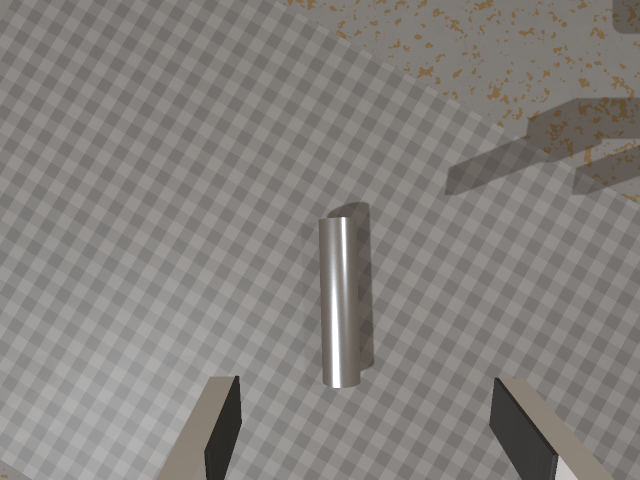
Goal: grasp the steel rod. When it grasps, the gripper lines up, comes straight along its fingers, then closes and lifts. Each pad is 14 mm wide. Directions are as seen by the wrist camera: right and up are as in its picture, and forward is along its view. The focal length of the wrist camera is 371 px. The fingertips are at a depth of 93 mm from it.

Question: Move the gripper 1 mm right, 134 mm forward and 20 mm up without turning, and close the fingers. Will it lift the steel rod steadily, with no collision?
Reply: No

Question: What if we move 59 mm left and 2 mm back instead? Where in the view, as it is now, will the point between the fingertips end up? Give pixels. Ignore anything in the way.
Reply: [128, 403]

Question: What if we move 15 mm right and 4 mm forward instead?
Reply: [422, 393]

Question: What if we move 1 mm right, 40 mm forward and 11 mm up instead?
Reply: [353, 321]

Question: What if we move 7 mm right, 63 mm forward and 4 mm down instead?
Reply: [364, 346]

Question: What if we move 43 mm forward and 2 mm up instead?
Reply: [351, 344]

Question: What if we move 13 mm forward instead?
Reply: [359, 380]
